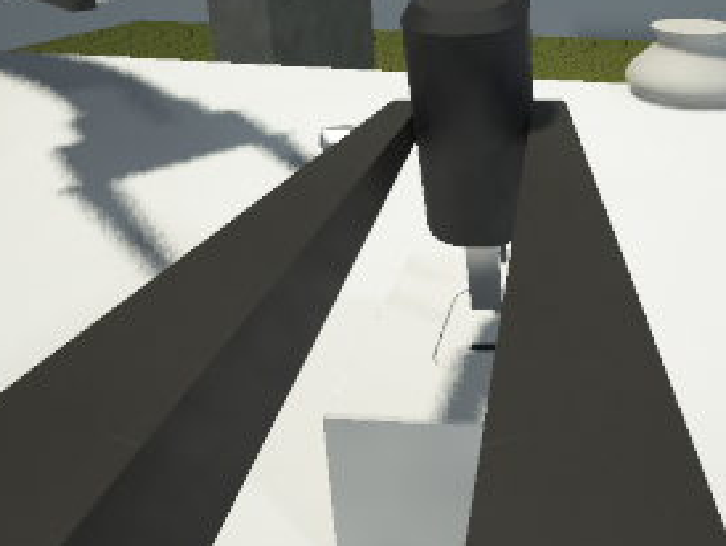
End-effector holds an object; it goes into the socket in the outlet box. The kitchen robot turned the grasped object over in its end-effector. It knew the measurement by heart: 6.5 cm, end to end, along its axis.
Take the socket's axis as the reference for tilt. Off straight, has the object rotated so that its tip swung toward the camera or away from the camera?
Away from the camera

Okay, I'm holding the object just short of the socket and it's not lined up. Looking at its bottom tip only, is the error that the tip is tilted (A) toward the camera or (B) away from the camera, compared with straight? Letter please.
B

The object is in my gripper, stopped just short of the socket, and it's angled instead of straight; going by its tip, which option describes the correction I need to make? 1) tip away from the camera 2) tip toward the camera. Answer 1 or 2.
2

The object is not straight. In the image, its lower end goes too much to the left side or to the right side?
right

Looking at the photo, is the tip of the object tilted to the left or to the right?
To the right.
